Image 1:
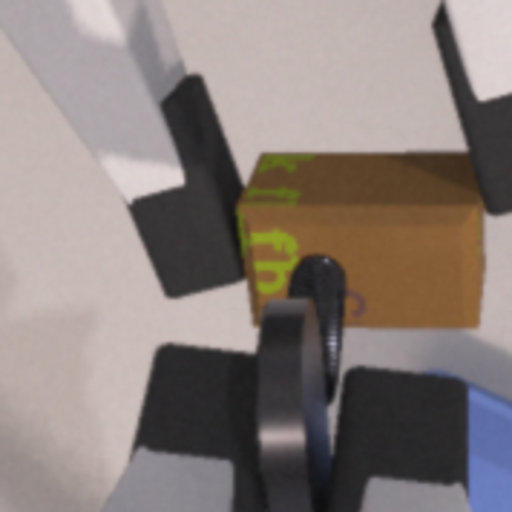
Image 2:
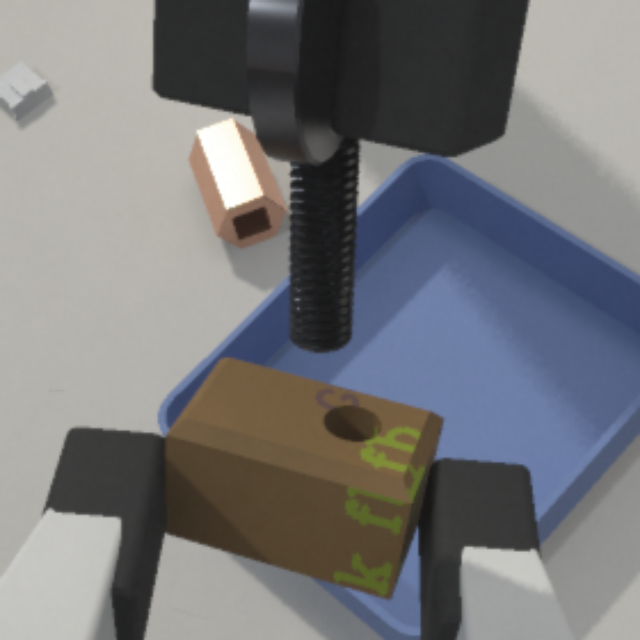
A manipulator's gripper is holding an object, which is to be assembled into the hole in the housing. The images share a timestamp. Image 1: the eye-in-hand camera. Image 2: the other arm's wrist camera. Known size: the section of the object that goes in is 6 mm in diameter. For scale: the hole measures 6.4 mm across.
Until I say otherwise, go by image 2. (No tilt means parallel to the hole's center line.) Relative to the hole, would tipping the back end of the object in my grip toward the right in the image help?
Yes

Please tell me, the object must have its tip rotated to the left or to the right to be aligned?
To the left.

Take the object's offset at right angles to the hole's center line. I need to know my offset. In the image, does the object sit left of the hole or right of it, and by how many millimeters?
Left of it, 4.3 mm

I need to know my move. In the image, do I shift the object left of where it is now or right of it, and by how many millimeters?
Right of it, 4.3 mm

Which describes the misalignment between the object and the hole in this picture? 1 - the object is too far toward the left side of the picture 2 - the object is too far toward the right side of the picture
1

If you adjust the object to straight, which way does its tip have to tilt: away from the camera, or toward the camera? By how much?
Away from the camera, 2 degrees

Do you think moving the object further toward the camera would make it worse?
Yes

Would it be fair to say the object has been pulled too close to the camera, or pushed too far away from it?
pulled
